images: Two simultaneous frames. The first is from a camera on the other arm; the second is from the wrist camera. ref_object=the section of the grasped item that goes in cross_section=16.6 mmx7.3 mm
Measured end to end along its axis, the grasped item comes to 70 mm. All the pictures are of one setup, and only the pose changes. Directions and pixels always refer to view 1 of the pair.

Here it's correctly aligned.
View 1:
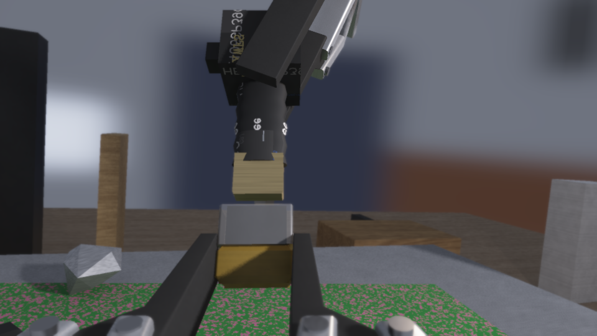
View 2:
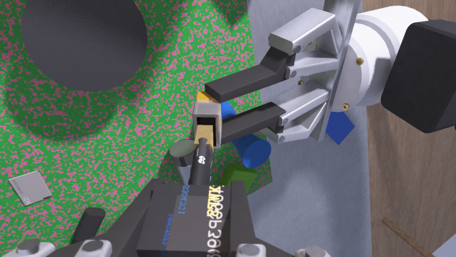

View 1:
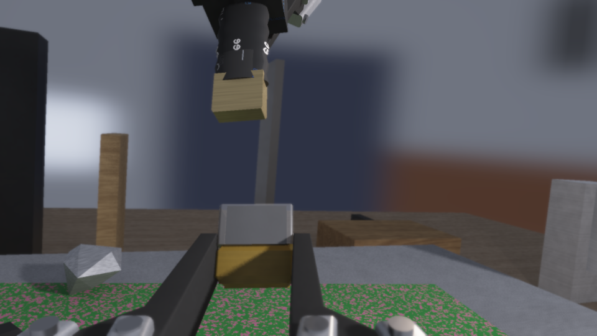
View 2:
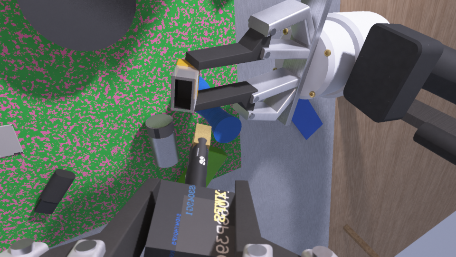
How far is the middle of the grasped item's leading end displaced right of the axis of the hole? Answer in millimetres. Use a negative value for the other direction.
-7.4
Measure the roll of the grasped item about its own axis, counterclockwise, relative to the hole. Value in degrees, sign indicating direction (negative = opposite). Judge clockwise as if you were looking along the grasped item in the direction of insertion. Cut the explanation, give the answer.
-7
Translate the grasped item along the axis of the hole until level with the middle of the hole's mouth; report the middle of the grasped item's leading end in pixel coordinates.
x=234, y=196
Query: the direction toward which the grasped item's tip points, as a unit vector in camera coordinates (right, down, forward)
[0.02, 0.92, -0.39]

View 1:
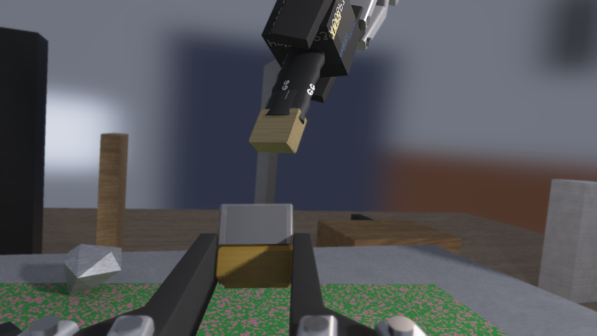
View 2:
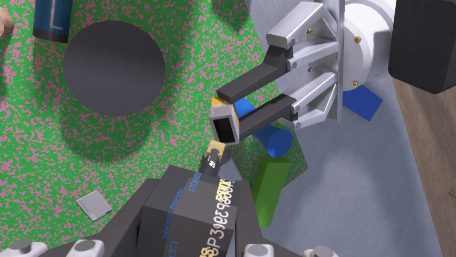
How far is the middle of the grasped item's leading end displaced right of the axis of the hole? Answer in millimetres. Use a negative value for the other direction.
4.2
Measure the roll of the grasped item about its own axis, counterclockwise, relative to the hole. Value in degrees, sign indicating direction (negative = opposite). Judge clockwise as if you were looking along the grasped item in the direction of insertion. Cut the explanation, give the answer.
-25
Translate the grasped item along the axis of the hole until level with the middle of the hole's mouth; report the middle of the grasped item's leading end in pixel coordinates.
x=270, y=213
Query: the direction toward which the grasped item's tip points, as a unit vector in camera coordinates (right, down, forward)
[-0.28, 0.86, -0.42]

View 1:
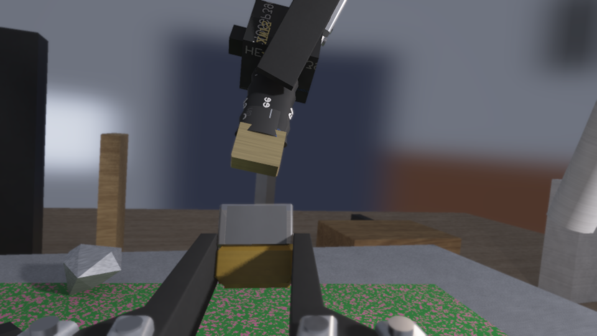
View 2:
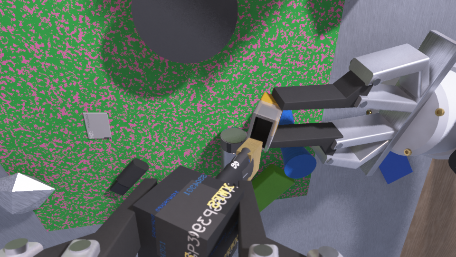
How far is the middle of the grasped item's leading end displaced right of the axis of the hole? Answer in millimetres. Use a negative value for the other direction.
-1.7
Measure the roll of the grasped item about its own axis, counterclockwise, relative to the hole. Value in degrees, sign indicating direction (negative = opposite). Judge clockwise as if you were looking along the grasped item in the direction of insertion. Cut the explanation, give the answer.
9
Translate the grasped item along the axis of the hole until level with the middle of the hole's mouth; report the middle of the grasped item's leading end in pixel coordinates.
x=252, y=208
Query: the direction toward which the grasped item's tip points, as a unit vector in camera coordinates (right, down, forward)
[-0.13, 0.84, -0.53]

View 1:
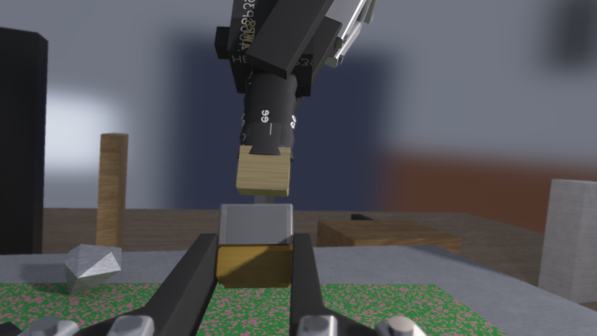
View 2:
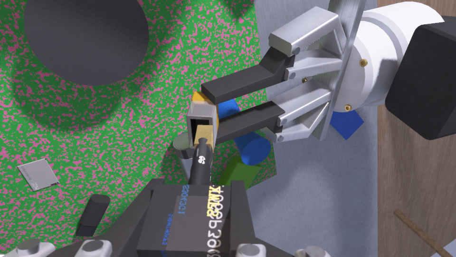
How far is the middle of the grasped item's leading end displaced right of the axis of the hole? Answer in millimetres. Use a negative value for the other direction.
1.4
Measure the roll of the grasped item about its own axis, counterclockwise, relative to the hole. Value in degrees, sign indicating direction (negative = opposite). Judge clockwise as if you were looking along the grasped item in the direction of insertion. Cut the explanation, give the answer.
0
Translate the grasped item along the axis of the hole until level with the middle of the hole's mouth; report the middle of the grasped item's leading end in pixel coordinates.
x=262, y=206
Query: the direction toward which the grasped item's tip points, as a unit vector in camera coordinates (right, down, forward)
[-0.04, 0.93, -0.36]

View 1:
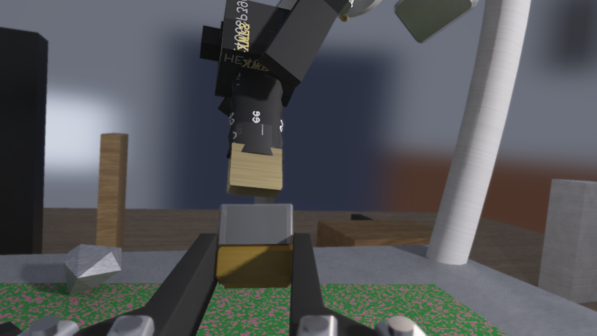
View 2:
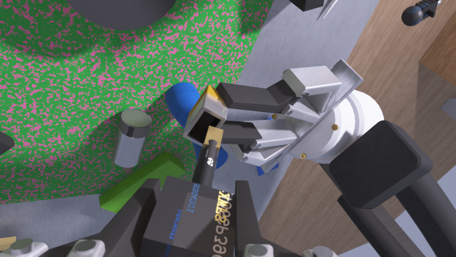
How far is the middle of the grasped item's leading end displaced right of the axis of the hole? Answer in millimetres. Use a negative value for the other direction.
-1.5
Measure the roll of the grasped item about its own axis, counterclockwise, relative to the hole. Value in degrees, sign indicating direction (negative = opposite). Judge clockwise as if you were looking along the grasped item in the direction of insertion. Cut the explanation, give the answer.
16
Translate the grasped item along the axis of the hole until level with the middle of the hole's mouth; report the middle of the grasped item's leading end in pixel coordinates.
x=253, y=204
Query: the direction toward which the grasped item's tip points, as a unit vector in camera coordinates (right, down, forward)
[0.02, 0.89, -0.45]
